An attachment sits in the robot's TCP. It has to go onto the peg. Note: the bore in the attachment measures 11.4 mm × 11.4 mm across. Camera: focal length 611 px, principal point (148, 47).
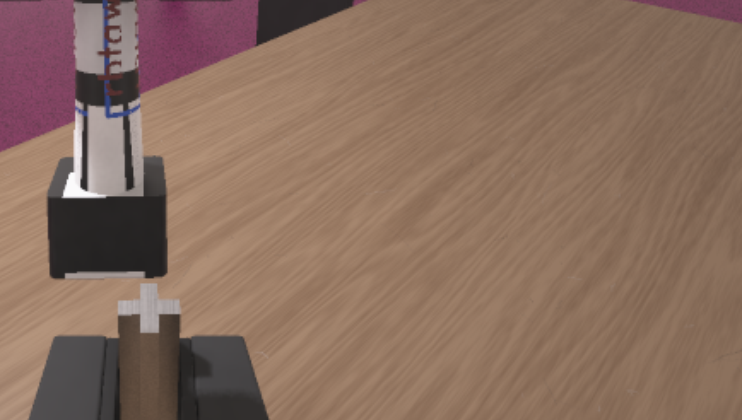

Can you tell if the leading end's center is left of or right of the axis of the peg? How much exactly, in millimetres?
6.0 mm left
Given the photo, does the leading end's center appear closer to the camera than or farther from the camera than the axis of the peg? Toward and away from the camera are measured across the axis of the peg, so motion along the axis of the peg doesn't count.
Closer
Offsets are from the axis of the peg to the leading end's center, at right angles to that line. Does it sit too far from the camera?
No.
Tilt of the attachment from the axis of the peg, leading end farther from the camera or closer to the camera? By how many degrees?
15° closer
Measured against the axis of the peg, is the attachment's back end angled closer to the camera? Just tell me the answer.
No
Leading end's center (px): (110, 250)
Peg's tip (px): (149, 307)
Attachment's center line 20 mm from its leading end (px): (108, 123)
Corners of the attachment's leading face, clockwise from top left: (62, 227), (162, 225), (167, 278), (48, 280)
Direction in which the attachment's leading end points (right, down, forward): [0.01, 0.99, 0.16]
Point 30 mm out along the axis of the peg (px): (149, 159)
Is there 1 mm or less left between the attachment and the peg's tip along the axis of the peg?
No
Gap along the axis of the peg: 16.8 mm
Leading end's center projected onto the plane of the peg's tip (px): (113, 331)
